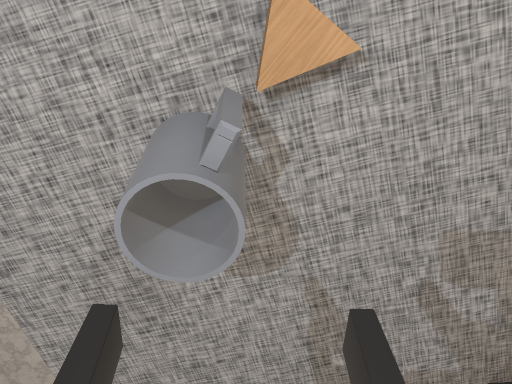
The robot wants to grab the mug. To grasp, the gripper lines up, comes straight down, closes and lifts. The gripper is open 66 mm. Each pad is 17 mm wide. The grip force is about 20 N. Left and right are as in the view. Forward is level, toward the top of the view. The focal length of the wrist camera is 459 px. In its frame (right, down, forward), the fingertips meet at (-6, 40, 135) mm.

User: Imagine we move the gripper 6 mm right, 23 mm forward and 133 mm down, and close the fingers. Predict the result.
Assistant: A finger catches its edge, and pushes it aside.

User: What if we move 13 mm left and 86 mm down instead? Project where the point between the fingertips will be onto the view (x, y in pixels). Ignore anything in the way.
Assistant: (210, 189)
